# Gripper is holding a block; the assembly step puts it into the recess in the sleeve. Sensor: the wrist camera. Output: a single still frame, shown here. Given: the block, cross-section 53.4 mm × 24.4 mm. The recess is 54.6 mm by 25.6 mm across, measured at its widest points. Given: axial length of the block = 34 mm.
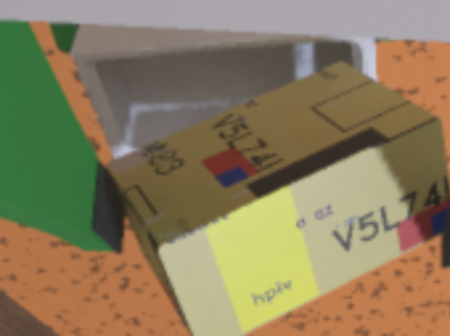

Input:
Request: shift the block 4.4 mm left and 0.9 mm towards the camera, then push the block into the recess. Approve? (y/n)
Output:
No. Swing the block's back end 24.0° left and 24.1° away from the camera, pivoting on its leading end. Turn it 3.2° clockwise, as seen from its back end. Then make that move, and guide it straight in.

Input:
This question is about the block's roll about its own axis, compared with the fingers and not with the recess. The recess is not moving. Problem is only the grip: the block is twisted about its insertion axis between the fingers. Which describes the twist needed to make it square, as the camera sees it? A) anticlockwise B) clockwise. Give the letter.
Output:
B

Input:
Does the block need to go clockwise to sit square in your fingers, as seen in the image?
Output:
Yes

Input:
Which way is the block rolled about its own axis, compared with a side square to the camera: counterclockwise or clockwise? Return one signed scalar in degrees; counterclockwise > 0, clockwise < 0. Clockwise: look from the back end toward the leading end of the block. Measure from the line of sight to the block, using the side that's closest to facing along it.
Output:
-24.4
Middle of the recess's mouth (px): [229, 104]
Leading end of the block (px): [244, 161]
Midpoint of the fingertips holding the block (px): [283, 232]
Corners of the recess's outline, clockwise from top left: [90, 66], [351, 45], [358, 138], [125, 154]
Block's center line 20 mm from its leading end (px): [285, 202]
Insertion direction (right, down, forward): [0.03, -0.79, 0.62]
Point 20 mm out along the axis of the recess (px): [222, 170]
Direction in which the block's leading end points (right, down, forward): [-0.43, -0.47, 0.77]
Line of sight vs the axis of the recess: 41.3°
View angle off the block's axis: 32.2°
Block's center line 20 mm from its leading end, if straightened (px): [237, 236]
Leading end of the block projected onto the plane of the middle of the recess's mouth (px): [249, 109]
